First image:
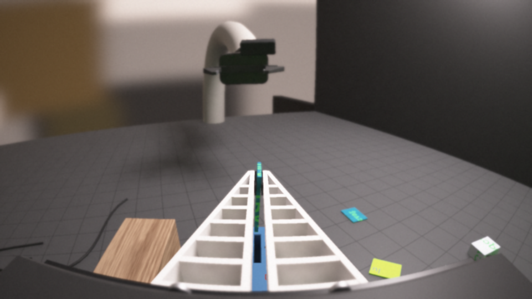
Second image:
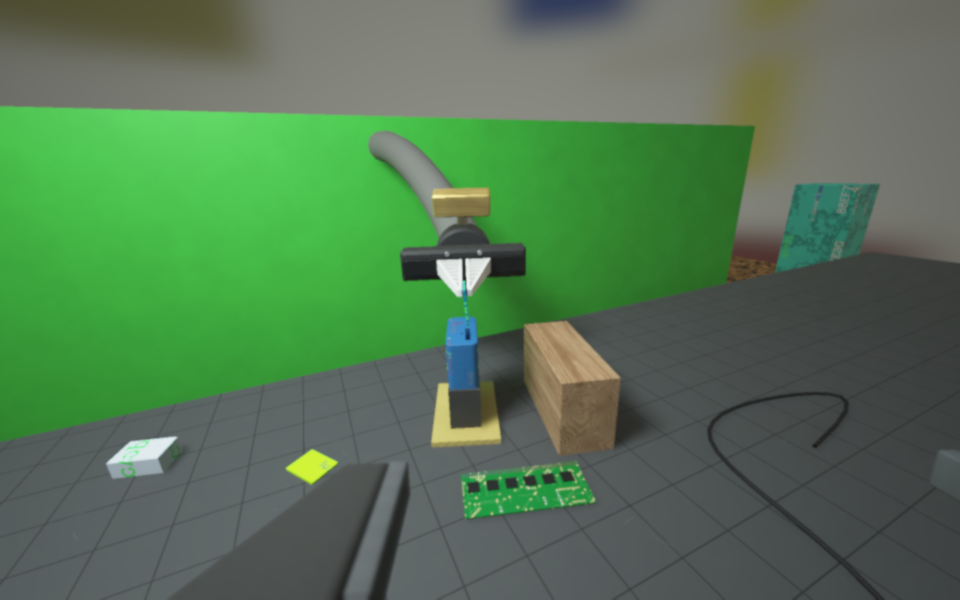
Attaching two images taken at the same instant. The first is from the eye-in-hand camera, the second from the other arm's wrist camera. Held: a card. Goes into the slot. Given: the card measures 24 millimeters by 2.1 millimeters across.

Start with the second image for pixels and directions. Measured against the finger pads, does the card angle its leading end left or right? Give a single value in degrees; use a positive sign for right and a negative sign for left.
3
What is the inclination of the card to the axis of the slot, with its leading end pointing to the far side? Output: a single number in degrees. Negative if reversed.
3
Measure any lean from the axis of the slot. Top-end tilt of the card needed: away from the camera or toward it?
The top end needs tilting 3° away from the camera.
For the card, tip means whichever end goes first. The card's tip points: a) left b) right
b
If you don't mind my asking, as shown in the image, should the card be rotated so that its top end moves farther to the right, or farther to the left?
Its top end should move 3° farther to the right.
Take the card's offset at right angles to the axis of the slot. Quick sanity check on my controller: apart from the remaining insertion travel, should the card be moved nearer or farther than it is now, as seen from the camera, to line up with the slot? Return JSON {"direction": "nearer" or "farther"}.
{"direction": "farther"}
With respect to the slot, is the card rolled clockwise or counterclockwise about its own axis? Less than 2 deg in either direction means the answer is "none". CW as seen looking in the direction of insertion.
none
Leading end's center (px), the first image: (256, 221)
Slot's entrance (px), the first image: (257, 247)
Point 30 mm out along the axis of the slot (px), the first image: (256, 203)
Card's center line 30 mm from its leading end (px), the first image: (259, 172)
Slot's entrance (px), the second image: (467, 333)
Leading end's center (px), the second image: (467, 321)
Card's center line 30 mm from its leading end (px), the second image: (464, 287)
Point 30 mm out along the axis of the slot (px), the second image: (466, 300)
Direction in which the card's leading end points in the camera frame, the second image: [0.09, 0.92, 0.38]
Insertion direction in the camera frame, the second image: [0.03, 0.95, 0.32]
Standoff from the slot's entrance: 14.2 mm
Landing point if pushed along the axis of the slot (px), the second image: (468, 336)
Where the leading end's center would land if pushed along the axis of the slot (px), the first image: (256, 240)
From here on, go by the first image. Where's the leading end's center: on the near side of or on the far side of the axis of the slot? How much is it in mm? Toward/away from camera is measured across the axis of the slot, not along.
Far side, 6.8 mm
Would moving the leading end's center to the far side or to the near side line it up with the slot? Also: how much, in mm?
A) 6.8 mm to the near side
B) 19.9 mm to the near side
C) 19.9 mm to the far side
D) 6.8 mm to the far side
A
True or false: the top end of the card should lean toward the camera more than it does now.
True
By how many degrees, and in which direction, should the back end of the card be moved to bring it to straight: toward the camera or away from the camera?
3°, toward the camera
